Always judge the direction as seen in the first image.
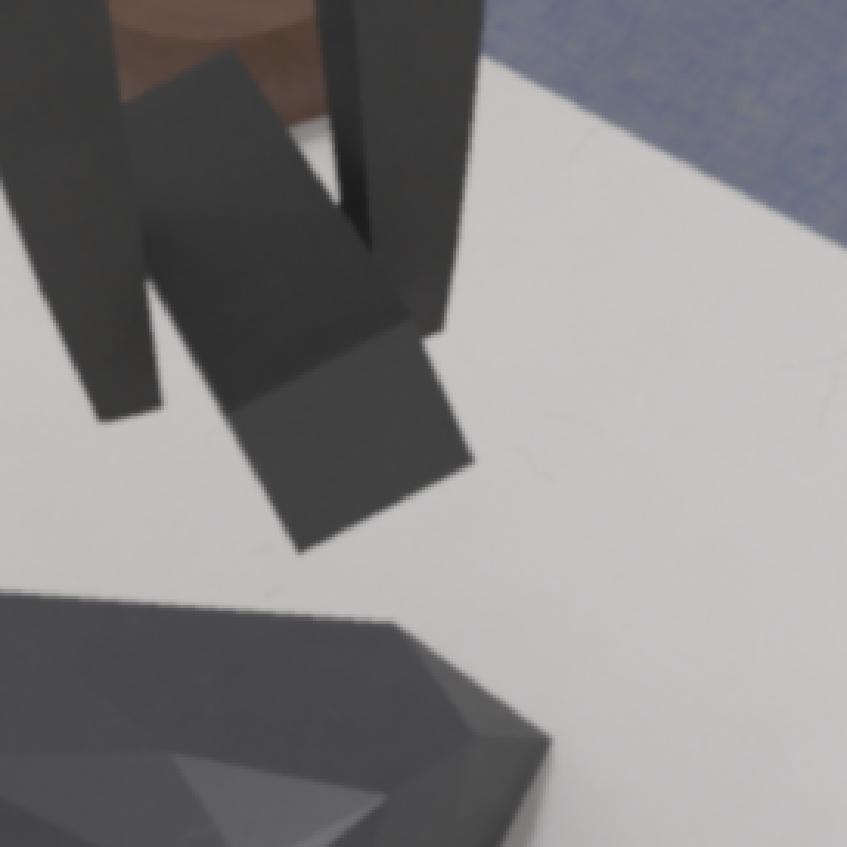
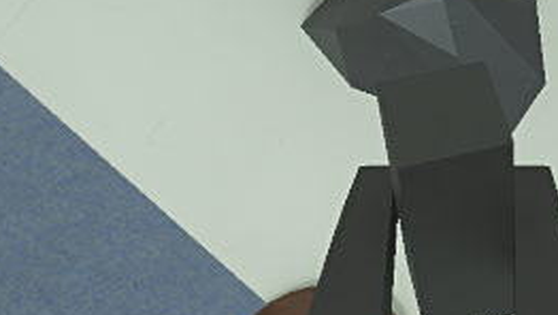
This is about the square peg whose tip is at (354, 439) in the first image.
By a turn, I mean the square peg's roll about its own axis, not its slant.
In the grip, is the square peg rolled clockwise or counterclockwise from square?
Counterclockwise

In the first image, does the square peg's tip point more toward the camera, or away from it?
Toward

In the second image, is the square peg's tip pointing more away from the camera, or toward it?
Toward
